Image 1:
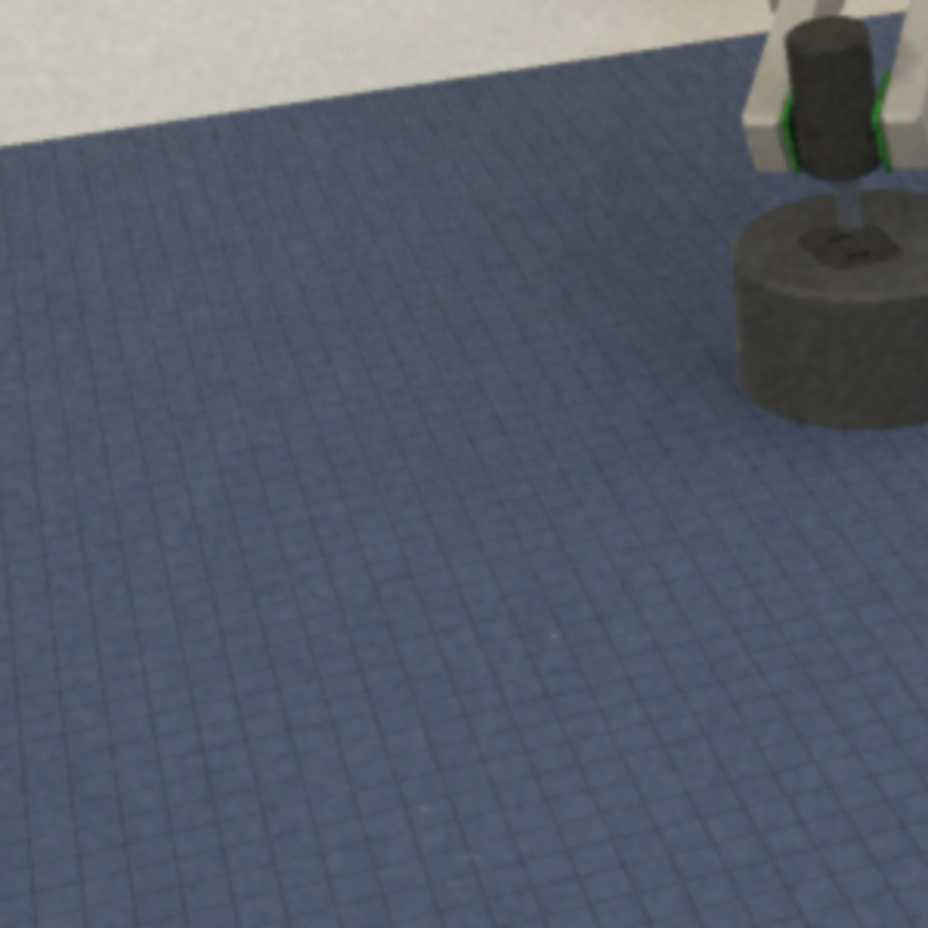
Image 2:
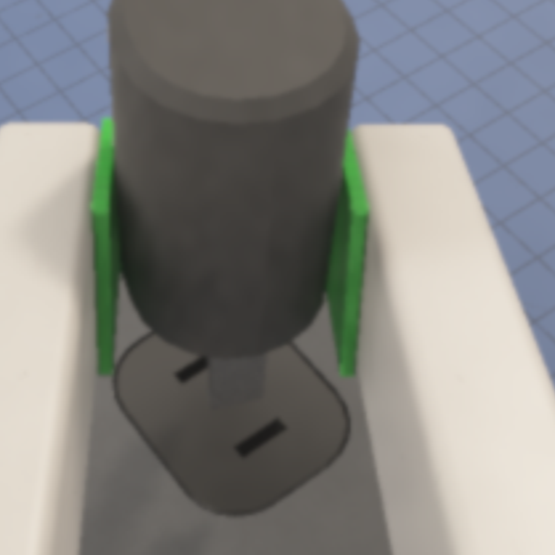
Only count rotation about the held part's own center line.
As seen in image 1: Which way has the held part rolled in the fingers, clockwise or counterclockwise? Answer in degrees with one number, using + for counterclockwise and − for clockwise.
17
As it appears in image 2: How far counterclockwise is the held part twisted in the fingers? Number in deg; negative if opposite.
17
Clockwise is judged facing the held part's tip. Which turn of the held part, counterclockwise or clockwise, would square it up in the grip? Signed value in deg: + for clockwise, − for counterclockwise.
-17
